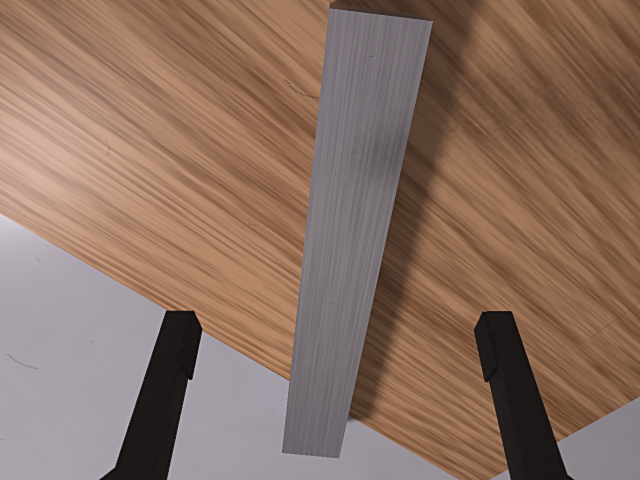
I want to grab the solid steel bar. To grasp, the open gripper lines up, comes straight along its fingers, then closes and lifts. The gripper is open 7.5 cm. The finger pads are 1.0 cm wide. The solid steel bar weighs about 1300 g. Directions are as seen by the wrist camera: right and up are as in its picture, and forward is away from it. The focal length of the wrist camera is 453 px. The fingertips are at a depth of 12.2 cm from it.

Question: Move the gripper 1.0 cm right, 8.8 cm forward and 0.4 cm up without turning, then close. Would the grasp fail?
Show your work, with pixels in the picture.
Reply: Open fingertips: (269, 278) and (431, 278)
Their height above the table: 0.9 cm
Way in: clear.
The fingers overlap it by 1.7 cm from their tips.
Width at the pads: 3.3 cm
Once gripped, the pads press on it about 5° from head-on.
Weight: about 1300 g
Center of mass: (335, 283)
The pads can hold that.
Answer: No
